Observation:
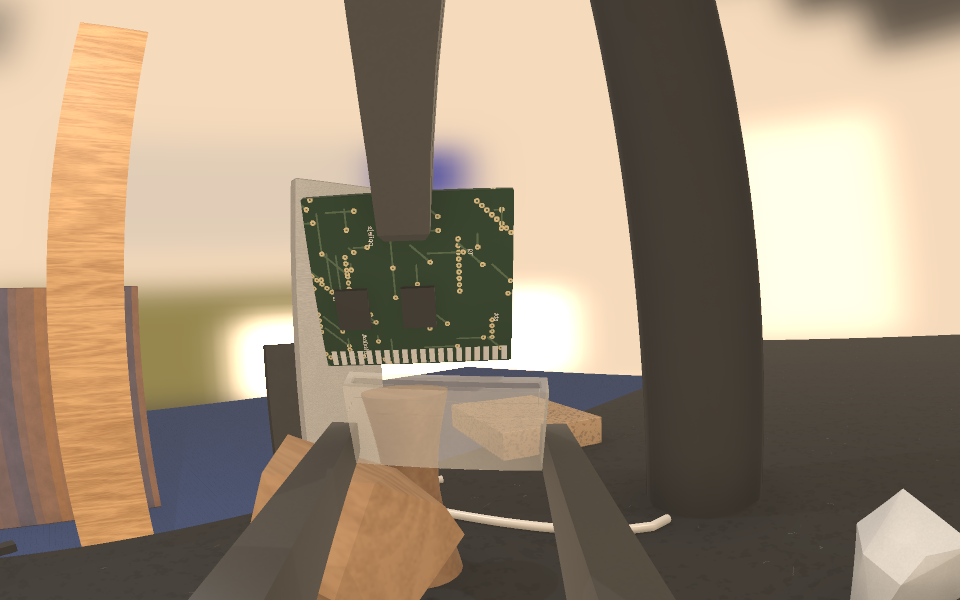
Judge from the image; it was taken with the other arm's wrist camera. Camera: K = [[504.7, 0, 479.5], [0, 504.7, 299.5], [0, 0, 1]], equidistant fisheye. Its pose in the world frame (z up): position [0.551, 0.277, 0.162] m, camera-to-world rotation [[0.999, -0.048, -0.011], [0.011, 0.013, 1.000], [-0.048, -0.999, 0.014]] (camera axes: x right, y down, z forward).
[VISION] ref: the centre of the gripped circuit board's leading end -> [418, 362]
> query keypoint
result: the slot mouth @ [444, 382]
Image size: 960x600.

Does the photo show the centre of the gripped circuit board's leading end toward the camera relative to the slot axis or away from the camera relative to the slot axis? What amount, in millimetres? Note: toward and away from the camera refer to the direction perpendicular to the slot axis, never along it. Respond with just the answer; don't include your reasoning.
Away, 3 mm
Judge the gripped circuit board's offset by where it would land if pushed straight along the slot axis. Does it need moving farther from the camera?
No.
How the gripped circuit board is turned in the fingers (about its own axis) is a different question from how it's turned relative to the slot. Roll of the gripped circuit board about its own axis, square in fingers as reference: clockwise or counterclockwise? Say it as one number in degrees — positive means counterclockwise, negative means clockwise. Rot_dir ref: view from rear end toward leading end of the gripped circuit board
0
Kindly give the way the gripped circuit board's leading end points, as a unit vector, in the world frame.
[-0.04, 0.47, -0.88]
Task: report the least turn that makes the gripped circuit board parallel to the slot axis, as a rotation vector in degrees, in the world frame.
[-3, 1, 0]
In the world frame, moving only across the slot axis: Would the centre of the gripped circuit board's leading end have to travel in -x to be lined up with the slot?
No
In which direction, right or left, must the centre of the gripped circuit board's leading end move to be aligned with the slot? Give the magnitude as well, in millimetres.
Right, 6 mm
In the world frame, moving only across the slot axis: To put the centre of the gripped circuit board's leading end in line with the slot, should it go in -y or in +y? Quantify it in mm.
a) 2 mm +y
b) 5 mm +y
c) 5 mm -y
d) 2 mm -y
d
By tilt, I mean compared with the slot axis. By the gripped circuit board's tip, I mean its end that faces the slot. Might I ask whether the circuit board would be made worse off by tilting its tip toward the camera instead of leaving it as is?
No
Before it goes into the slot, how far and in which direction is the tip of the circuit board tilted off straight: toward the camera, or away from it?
3° away from the camera
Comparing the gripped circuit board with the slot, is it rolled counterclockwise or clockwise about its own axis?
Counterclockwise
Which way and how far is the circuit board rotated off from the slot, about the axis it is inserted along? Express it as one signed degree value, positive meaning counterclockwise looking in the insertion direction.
+6°
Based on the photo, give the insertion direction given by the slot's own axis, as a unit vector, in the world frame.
[-0.05, 0.42, -0.91]
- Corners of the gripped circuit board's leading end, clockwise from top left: [330, 362], [509, 356], [510, 360], [329, 366]
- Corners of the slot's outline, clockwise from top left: [355, 376], [539, 381], [540, 387], [352, 381]
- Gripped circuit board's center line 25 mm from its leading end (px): [410, 259]
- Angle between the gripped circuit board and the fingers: 3 degrees
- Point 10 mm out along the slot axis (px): [443, 343]
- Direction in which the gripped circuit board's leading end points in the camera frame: [0.01, 0.89, 0.46]
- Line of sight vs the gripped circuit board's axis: 56 degrees
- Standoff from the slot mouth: 4 mm
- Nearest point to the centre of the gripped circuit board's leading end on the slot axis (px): [444, 368]
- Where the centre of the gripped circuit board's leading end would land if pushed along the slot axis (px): [419, 376]
